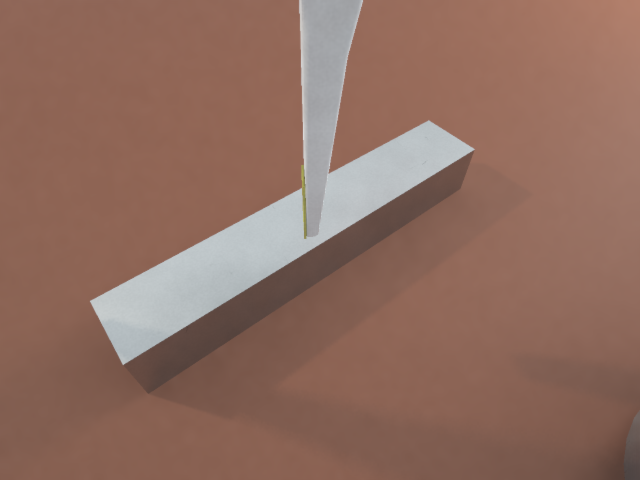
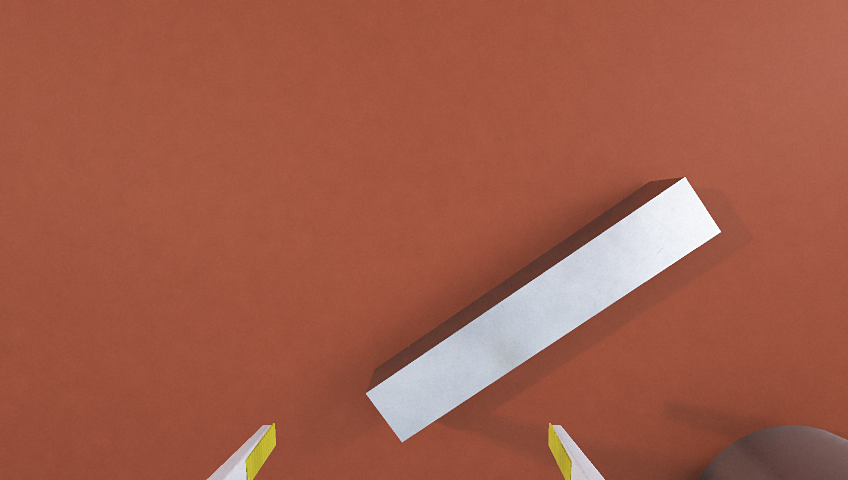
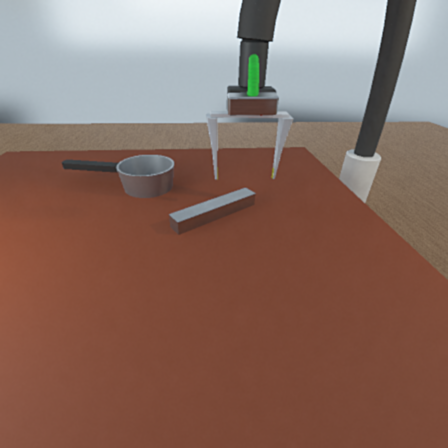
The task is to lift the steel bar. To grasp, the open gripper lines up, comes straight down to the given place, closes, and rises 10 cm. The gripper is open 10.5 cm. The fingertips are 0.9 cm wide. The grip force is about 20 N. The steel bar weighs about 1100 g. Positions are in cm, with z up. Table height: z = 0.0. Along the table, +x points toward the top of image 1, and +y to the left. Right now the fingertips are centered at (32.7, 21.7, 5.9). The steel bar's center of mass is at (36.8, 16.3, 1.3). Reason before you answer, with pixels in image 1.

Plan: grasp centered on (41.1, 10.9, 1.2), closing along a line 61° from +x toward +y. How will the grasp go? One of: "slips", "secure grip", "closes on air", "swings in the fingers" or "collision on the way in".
Open fingertips: (328, 138) and (524, 207)
Their height above the table: 1.2 cm
Way in: clear.
The fingers overlap it by 1.4 cm from their tips.
Width at the pads: 3.5 cm
Once gripped, the pads press on it about 20° from head-on.
Weight: about 1100 g
Center of mass: (312, 233), 7.0 cm horizontally from the middle of where it's gripped
That's more twist than the pads can resist.
Answer: swings in the fingers
